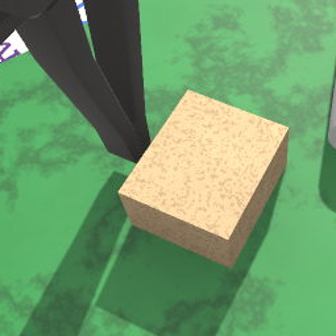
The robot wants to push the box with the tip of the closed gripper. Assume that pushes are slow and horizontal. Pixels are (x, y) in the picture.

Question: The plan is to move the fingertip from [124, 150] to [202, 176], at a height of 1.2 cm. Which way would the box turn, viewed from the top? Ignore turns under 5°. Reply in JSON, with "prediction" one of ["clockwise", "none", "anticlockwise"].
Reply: {"prediction": "none"}
